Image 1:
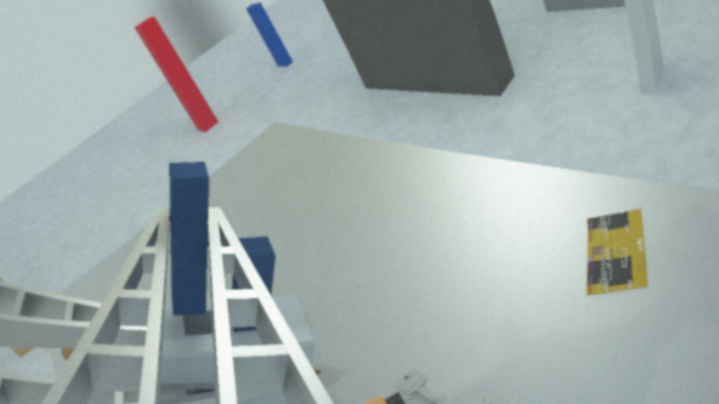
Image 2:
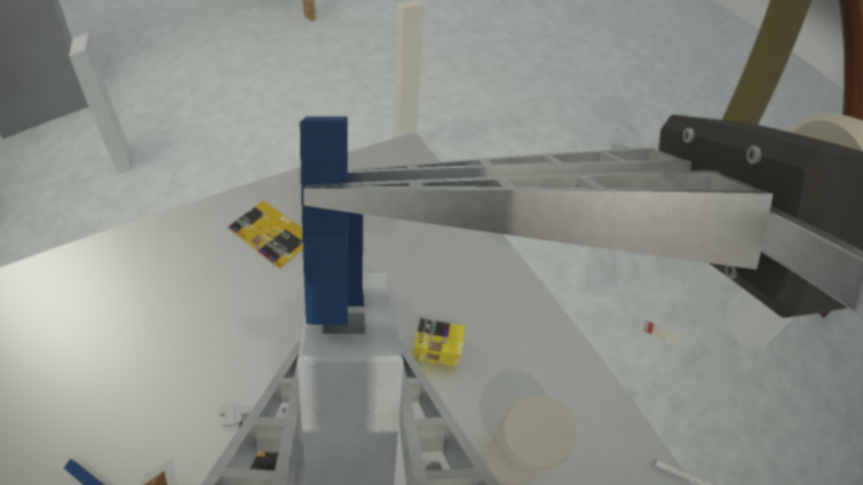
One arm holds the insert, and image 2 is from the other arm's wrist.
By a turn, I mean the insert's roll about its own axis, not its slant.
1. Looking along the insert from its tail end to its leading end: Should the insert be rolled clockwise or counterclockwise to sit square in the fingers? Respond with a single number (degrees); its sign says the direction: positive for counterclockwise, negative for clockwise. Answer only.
-5
